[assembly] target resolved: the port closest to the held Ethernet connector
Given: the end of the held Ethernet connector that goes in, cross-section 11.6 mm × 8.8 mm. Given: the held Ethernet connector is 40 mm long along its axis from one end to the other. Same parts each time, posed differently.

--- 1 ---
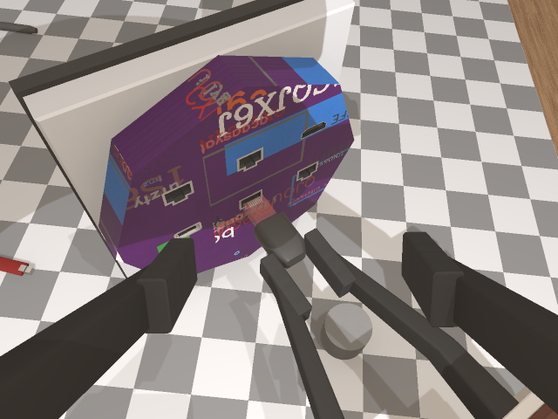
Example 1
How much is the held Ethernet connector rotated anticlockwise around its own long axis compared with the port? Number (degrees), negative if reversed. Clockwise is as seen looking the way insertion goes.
0
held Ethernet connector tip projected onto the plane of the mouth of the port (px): [250, 199]

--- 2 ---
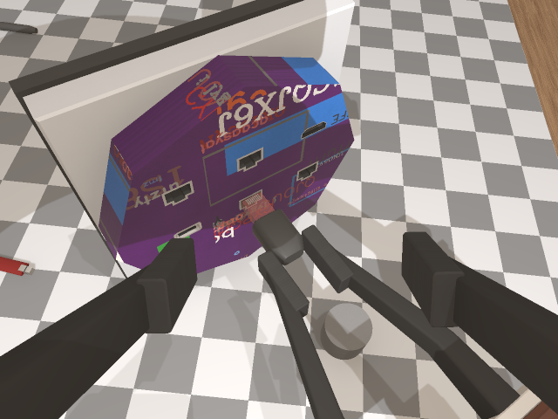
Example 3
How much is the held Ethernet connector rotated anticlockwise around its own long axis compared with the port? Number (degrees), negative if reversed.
0
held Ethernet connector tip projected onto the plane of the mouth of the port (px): [251, 199]

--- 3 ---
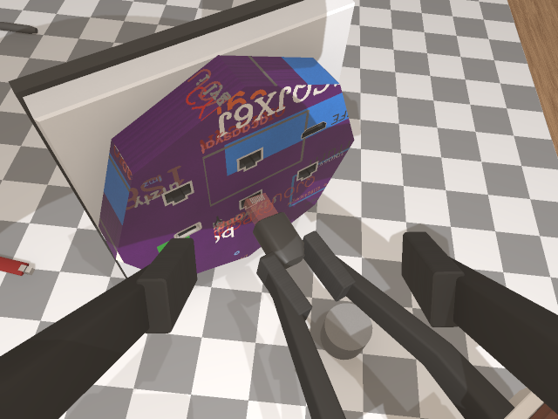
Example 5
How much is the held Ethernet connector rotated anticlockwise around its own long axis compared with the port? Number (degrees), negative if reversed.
-9
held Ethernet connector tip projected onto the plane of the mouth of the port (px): [250, 195]
